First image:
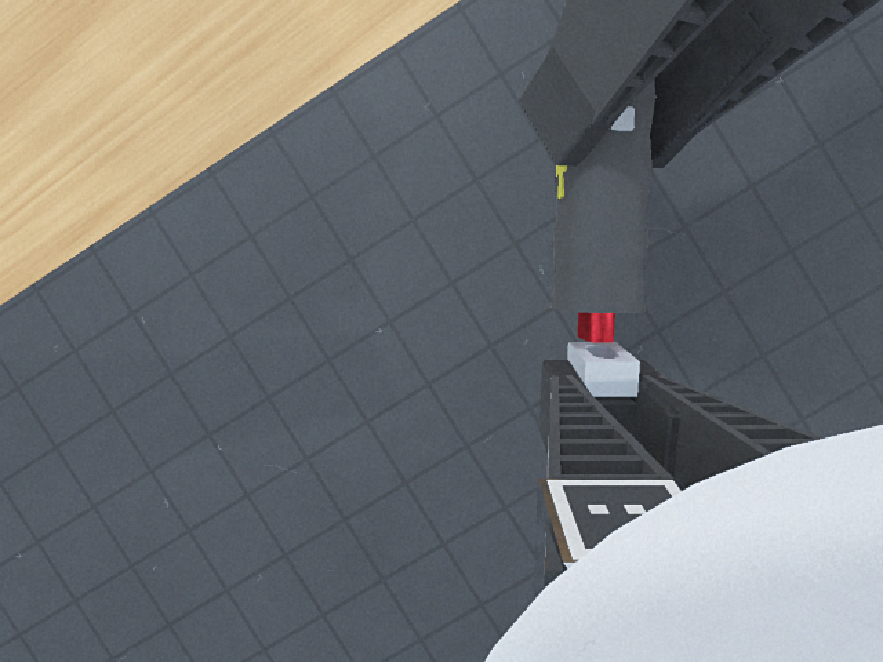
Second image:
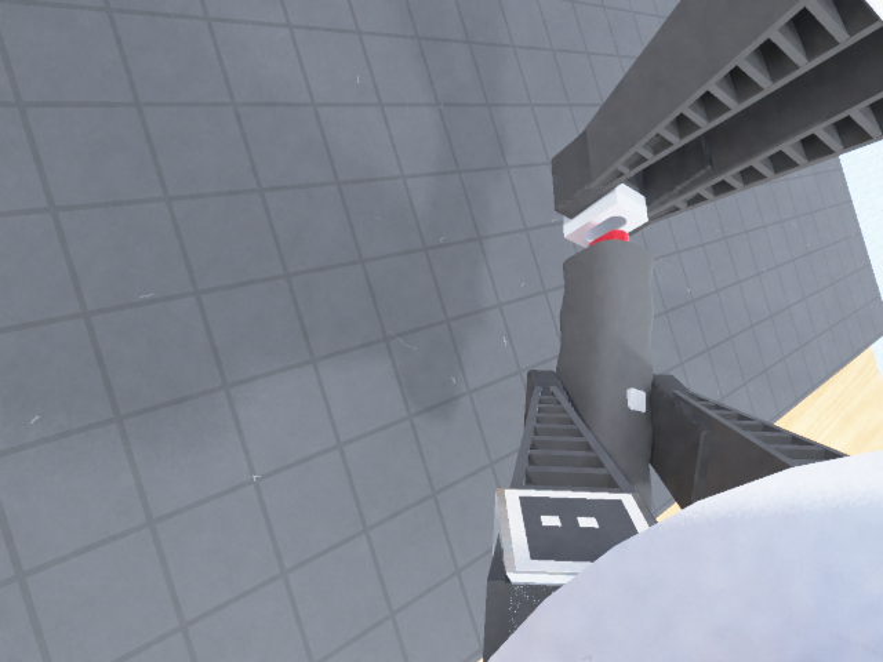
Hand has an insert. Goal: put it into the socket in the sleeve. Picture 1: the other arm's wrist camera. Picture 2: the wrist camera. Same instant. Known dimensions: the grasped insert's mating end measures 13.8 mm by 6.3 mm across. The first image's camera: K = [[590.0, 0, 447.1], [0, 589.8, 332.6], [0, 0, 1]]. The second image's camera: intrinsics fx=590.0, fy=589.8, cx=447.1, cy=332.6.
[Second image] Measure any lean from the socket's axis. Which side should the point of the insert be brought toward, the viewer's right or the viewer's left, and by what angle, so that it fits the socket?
The viewer's left, 6°
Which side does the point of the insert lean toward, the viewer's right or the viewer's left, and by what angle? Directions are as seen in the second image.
The viewer's right, 6°
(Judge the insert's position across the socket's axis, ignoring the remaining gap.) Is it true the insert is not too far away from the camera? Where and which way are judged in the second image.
No
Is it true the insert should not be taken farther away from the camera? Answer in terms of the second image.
Yes
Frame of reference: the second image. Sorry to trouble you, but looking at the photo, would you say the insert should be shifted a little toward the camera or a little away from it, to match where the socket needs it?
toward
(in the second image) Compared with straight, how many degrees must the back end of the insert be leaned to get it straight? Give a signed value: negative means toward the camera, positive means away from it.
-4°
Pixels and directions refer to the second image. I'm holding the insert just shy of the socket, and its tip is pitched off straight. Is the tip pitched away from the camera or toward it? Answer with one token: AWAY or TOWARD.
TOWARD
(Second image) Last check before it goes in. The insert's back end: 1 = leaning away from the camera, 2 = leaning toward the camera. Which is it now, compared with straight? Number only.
1
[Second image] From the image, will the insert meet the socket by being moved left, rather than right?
Yes
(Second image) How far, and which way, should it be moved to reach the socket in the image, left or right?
0.7 mm left
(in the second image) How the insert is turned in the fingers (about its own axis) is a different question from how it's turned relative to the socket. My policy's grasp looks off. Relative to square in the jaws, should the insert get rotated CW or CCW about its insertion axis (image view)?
CCW
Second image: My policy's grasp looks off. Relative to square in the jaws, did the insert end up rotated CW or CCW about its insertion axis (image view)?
CW
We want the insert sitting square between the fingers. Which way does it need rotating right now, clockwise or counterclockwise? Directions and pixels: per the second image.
It needs rotating counterclockwise, by 29°.
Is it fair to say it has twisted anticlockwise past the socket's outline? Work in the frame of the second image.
Yes
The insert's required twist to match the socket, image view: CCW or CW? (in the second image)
CW
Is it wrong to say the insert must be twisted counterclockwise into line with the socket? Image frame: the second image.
Yes
